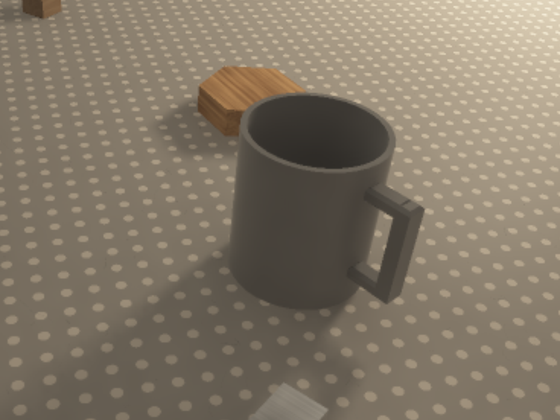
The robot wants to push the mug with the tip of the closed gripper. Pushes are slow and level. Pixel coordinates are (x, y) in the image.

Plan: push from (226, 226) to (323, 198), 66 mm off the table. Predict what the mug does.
It slides, and turns counterclockwise by about 15° (seen from above).
